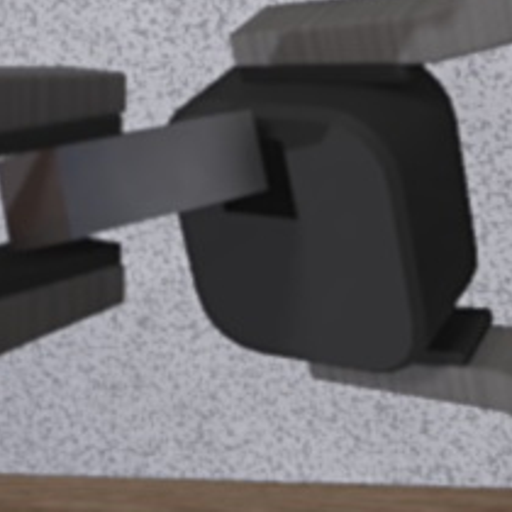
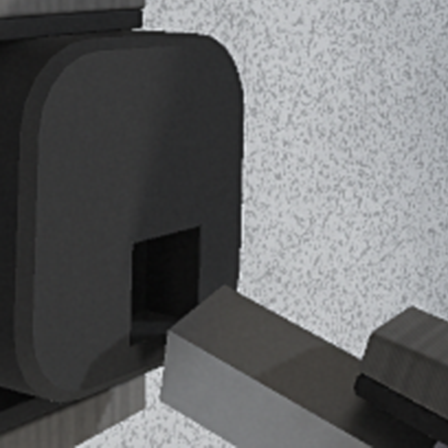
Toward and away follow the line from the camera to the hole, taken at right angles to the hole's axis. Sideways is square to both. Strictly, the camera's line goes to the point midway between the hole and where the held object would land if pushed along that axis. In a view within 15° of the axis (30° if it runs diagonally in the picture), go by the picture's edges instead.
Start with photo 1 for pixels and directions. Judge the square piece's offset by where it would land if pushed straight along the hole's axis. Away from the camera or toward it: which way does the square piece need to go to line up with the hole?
away
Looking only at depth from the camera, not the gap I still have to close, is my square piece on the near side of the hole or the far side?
It's on the near side.
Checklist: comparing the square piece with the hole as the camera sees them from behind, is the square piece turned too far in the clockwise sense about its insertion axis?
No
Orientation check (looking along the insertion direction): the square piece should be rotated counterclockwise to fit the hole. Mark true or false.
False
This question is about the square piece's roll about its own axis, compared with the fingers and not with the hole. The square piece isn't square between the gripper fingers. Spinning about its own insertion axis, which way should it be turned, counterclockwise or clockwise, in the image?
clockwise
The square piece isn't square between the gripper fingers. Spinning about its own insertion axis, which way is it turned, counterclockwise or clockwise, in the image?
counterclockwise
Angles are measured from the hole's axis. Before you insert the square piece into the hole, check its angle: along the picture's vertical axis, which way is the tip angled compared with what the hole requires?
Down
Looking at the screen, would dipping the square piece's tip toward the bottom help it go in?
No
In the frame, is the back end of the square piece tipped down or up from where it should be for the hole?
up
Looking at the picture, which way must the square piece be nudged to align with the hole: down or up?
Down
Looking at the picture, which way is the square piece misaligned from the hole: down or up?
Up
